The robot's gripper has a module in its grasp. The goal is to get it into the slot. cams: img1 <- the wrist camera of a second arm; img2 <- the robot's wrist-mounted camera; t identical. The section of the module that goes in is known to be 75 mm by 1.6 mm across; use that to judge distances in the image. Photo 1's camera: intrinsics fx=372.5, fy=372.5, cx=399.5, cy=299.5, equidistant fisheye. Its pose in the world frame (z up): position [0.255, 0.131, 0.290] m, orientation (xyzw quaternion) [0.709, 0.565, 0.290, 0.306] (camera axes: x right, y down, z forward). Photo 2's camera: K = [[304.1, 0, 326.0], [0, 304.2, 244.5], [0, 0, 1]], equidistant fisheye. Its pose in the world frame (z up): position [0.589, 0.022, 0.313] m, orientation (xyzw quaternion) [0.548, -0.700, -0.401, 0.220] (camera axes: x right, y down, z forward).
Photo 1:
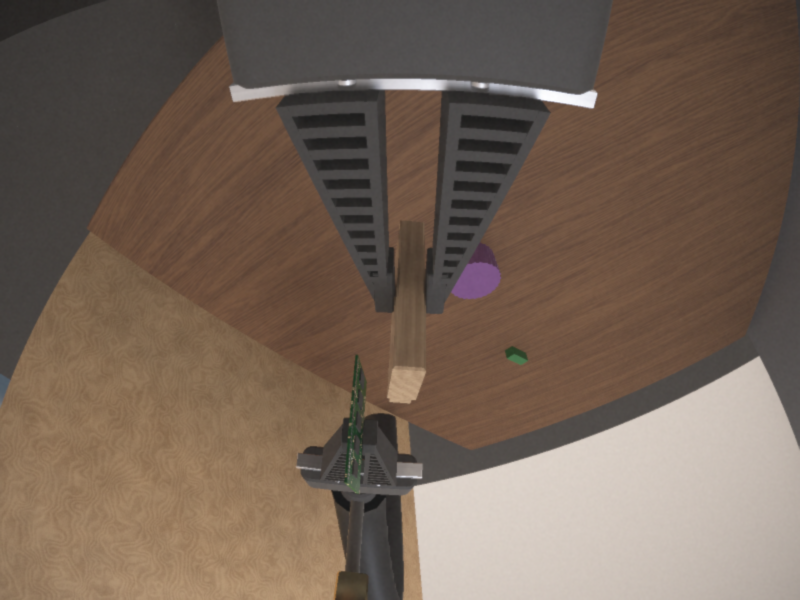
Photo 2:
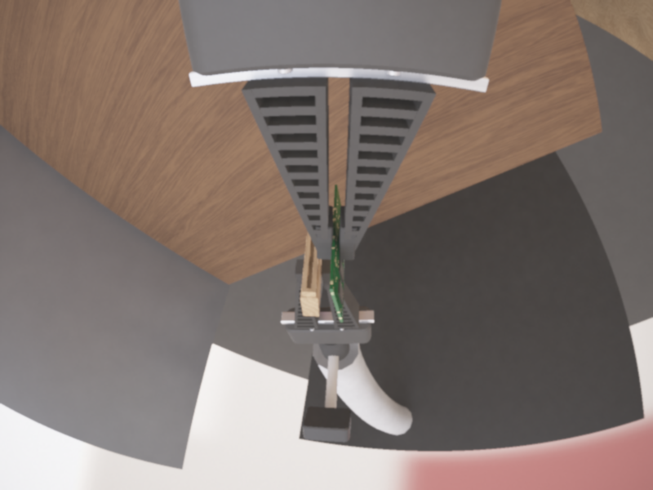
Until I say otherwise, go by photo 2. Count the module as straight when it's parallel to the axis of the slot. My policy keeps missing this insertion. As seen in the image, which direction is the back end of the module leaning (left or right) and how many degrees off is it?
Left, 9 degrees
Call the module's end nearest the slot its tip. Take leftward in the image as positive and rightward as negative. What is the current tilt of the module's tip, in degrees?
-9°
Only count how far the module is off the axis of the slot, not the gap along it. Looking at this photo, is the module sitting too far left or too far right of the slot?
It's sitting too far right.
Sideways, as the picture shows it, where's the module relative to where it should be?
Too far right
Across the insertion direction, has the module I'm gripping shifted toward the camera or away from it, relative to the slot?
It has shifted toward the camera.
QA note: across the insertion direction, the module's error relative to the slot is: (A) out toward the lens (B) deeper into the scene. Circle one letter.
A
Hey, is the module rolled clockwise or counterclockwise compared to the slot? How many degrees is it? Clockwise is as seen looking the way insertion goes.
clockwise, 1°
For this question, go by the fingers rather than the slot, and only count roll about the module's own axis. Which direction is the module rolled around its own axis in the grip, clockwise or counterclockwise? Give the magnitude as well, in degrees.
clockwise, 1°
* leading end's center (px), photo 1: (351, 414)
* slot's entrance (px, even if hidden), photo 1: (402, 328)
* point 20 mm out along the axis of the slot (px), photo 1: (398, 348)
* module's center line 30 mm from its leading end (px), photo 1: (359, 431)
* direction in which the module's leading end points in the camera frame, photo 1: [-0.06, -0.62, -0.78]
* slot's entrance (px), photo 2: (312, 246)
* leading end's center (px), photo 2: (343, 268)
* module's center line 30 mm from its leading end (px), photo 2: (336, 238)
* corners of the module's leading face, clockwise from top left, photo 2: (342, 226), (344, 226), (343, 319), (340, 319)
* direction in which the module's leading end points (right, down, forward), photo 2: [0.17, 0.62, 0.77]
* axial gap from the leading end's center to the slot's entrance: 27.8 mm
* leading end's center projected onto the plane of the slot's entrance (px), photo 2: (341, 290)
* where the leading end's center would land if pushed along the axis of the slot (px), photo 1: (350, 394)
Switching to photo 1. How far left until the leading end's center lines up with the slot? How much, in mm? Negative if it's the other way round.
-22.2
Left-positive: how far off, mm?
22.2 mm
